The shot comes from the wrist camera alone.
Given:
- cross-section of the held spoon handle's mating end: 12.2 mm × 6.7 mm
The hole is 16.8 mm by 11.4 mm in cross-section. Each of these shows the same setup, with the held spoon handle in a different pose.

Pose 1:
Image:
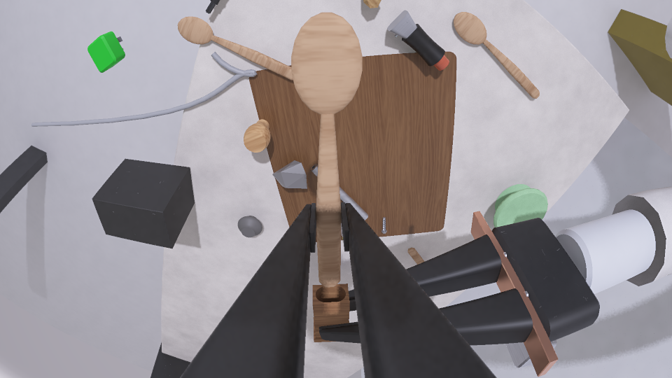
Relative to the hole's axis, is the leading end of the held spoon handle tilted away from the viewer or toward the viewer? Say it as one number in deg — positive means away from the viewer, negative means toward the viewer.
-4

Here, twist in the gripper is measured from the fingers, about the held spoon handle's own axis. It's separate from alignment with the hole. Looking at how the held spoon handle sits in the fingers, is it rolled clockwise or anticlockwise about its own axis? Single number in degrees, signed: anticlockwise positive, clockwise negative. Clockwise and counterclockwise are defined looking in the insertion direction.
4

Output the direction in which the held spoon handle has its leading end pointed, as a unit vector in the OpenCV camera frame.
[0.00, 0.86, 0.50]

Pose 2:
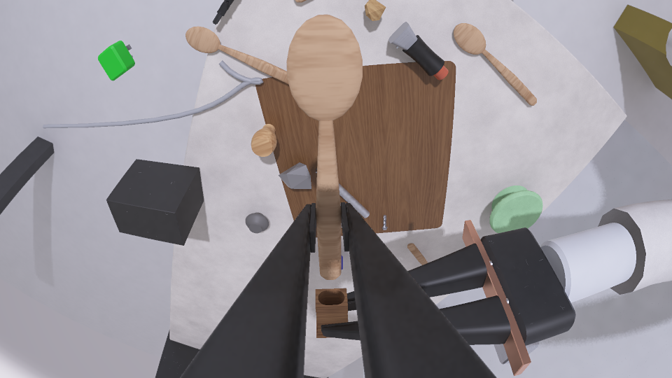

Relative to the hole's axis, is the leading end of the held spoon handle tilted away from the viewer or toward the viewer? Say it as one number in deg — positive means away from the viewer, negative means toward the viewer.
0

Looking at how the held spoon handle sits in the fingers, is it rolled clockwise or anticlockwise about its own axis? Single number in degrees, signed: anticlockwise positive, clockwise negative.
0

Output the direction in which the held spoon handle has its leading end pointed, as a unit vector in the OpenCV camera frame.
[0.01, 0.80, 0.60]

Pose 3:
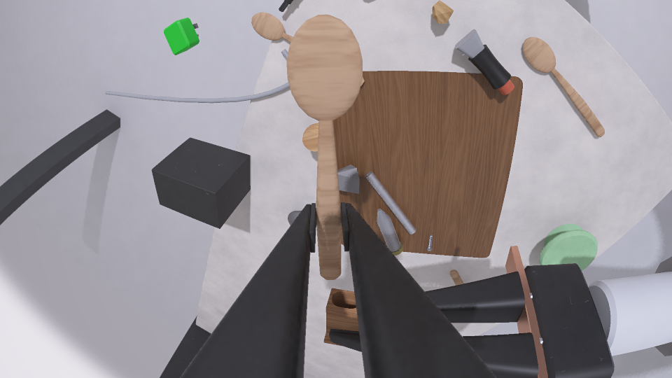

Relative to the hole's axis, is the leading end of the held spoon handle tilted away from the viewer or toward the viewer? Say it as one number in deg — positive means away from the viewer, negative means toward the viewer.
3

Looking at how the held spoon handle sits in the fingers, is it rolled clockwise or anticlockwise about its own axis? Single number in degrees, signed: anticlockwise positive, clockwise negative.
-1

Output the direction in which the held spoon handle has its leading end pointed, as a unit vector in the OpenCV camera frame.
[0.01, 0.80, 0.60]

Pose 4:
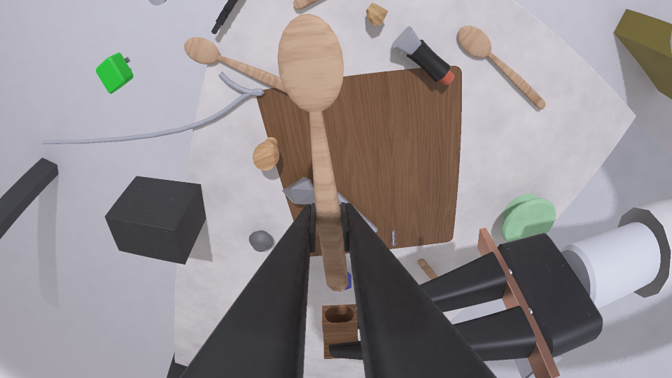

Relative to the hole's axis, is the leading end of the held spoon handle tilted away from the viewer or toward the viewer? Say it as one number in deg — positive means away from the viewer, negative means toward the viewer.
-8

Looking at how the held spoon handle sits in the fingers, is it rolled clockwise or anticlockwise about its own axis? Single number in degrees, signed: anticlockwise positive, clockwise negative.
-14

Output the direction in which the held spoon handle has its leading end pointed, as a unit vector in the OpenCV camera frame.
[0.10, 0.90, 0.43]

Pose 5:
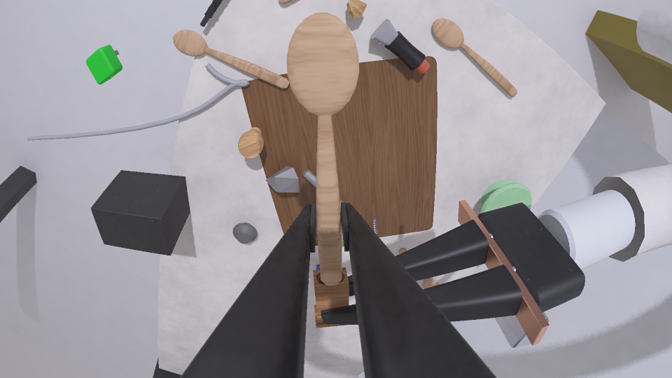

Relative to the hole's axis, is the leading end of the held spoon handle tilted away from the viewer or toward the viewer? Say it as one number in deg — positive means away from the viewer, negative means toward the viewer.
0

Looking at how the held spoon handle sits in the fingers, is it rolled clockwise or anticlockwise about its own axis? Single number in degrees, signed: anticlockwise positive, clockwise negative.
0

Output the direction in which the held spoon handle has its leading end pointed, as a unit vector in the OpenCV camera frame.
[0.02, 0.85, 0.53]

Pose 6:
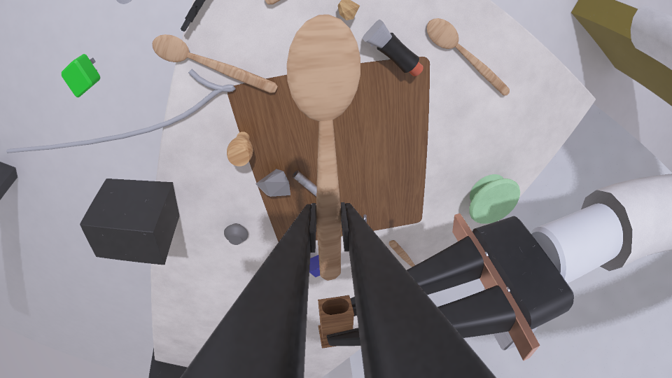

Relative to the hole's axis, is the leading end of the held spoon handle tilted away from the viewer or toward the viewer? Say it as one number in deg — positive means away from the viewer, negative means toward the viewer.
0

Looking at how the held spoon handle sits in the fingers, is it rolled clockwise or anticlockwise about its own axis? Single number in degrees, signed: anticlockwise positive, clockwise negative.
14

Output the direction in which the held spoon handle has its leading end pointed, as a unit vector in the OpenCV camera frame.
[0.01, 0.80, 0.60]

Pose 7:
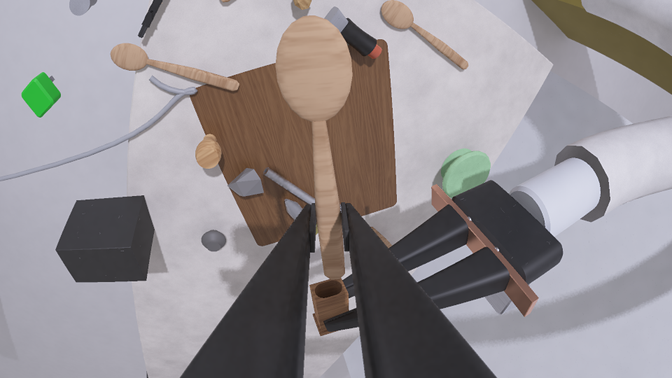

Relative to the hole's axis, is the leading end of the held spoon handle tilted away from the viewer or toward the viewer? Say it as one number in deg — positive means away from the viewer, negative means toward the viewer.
0

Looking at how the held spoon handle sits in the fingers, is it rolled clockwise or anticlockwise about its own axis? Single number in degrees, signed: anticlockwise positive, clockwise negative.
0

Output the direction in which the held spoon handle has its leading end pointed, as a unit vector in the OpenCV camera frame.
[0.06, 0.79, 0.61]

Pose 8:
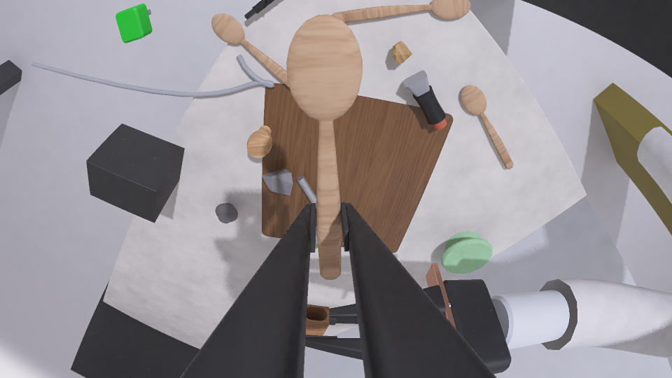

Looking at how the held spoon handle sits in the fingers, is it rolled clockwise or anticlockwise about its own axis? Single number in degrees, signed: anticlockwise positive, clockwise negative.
2

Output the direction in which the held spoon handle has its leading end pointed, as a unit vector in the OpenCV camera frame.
[0.01, 0.80, 0.60]
